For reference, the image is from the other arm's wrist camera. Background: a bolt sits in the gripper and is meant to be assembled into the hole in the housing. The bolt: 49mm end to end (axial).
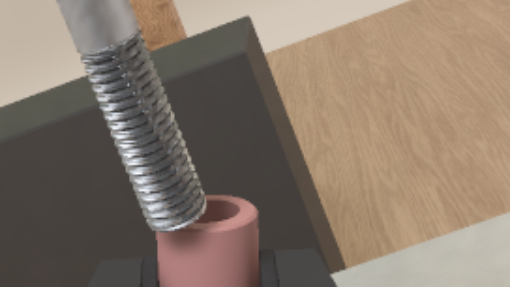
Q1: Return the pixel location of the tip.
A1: (178, 214)
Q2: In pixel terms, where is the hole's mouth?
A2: (206, 210)
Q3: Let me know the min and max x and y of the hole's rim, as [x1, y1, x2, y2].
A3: [173, 199, 239, 223]
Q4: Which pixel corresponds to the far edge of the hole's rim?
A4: (205, 199)
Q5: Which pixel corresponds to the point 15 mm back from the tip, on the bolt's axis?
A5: (137, 111)
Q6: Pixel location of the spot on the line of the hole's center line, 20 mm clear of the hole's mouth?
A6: (201, 61)
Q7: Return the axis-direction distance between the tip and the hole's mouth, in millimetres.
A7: 1.8
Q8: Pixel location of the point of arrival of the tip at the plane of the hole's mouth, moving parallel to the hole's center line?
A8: (178, 227)
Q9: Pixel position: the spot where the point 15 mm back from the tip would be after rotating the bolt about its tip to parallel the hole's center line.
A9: (173, 96)
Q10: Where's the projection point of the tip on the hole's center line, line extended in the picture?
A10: (206, 197)
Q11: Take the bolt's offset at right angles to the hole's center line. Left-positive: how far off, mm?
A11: 3.7 mm
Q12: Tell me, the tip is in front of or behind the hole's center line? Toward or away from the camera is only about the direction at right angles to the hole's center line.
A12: in front
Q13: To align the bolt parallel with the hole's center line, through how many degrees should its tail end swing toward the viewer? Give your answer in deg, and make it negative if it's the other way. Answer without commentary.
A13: -11
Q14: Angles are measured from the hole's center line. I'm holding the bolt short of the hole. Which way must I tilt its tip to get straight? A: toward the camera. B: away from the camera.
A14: A
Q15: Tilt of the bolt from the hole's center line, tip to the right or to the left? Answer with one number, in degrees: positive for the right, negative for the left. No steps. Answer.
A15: 17
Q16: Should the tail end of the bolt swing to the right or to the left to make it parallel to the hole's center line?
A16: right
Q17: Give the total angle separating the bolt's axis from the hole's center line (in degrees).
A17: 20
